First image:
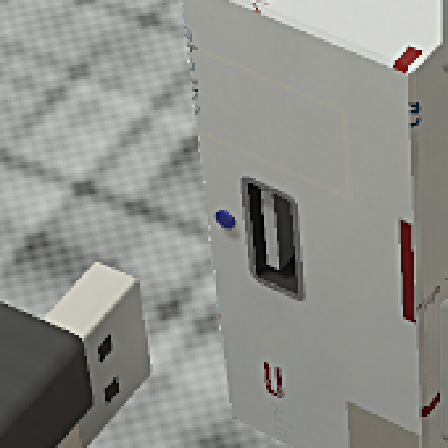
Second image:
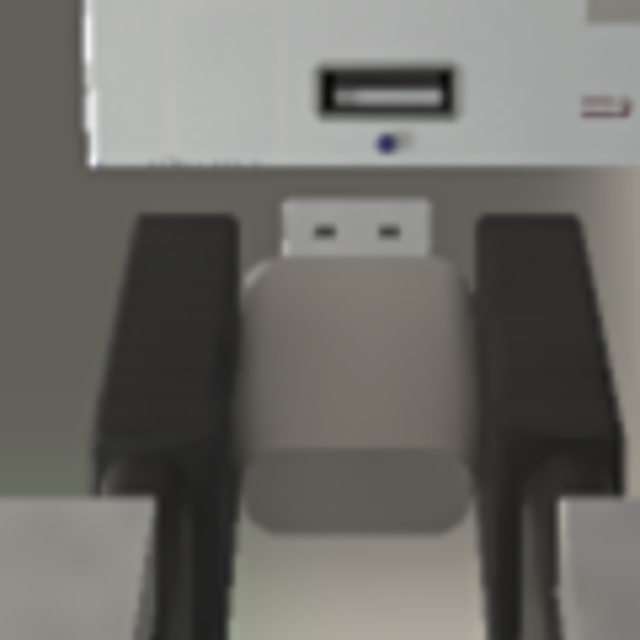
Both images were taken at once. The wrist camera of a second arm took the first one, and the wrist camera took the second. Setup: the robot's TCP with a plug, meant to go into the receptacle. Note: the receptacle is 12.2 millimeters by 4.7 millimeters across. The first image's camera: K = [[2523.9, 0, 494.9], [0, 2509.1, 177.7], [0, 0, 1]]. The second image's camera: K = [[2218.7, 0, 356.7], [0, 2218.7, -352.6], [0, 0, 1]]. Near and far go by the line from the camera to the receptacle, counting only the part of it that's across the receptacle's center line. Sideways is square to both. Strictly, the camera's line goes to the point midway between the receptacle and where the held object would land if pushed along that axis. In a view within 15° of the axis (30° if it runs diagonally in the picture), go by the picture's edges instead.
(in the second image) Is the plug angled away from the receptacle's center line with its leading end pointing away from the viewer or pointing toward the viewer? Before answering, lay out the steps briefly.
If it were straight, the plug would be seen about 31° from end-on
It's seen about 28° from end-on
Its rear end leans 31 - 28 = 3° toward the viewer, so its leading end points away from the viewer
So: away
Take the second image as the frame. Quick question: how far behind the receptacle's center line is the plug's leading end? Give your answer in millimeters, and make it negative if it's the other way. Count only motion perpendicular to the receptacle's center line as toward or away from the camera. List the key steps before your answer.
The second image: leading end at (357, 222), receptacle at (387, 92)
The first image: leading end at (125, 316), receptacle at (273, 239)
Let g be the gap along the axis, d the offset away from the second image's camera, and s the offset to the right in the second image
s ≈ -2.9 mm
In the second image it looks 10.8 mm out along the axis: 0.47 g + 0.88 d + 0.01 s = 10.8
In the first image it looks 13.5 mm out along the axis: 0.84 g + 0.3 d + 0.46 s = 13.5
Solving: g = 16.4 mm, d = 3.6 mm
So: +3.6
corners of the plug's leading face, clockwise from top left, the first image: (95, 258), (140, 277), (154, 372), (111, 354)
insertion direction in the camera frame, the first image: [0.53, -0.59, 0.61]
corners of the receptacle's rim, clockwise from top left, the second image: (320, 68), (454, 68), (454, 115), (320, 115)
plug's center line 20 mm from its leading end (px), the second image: (357, 351)
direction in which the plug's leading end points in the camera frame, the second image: [0.00, -0.24, 0.97]
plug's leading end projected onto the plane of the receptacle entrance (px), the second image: (356, 127)
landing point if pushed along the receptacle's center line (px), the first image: (238, 202)
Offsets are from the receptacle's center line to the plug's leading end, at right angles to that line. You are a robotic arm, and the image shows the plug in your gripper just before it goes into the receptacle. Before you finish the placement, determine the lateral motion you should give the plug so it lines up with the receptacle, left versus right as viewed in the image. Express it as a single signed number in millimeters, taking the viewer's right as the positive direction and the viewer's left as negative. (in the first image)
+4.6 mm
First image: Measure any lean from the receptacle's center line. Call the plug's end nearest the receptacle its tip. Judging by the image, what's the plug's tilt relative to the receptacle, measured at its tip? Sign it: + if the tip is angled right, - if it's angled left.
-2°
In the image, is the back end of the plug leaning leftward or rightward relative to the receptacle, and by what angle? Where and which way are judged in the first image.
Rightward, 2°
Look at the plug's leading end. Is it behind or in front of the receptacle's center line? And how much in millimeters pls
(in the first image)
0.4 mm in front
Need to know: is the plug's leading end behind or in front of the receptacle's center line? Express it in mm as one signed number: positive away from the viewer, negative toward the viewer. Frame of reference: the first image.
-0.4
